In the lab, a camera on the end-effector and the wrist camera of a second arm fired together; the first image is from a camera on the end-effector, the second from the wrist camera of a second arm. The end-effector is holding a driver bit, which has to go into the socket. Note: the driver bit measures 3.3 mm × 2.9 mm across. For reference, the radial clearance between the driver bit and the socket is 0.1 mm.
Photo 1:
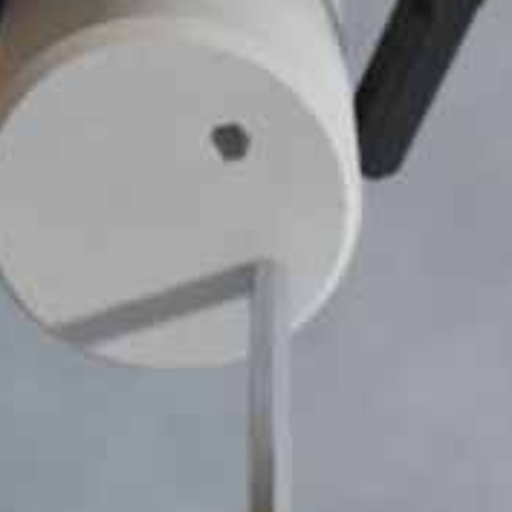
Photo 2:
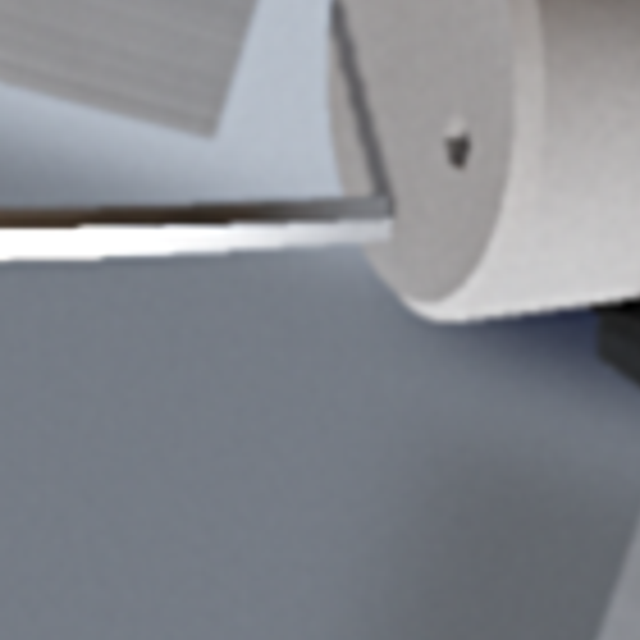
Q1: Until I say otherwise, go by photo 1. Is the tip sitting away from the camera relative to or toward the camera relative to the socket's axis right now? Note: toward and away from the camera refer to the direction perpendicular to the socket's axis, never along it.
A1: away

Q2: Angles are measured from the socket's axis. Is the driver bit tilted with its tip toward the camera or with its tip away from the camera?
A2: It's tilted 2° with its tip toward the camera.

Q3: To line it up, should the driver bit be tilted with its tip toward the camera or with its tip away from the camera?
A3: Tilt it 2° with its tip away from the camera.

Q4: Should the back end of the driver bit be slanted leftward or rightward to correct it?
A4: It should be slanted rightward.

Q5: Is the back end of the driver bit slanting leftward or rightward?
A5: It slants leftward.
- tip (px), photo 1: x=268, y=273
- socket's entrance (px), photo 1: x=229, y=143
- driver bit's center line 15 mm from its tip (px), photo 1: x=268, y=389
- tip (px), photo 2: x=386, y=217
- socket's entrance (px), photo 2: x=457, y=142
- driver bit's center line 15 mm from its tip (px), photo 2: x=166, y=226
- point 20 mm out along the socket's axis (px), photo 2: x=129, y=156
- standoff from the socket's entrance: 0.02 cm
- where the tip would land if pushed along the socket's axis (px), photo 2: x=389, y=216
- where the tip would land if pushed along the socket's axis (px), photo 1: x=268, y=272

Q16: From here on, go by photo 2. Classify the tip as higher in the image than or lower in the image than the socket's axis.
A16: lower

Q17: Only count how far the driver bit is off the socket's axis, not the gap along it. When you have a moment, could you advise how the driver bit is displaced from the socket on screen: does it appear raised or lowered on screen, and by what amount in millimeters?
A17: Lowered, 4.4 mm
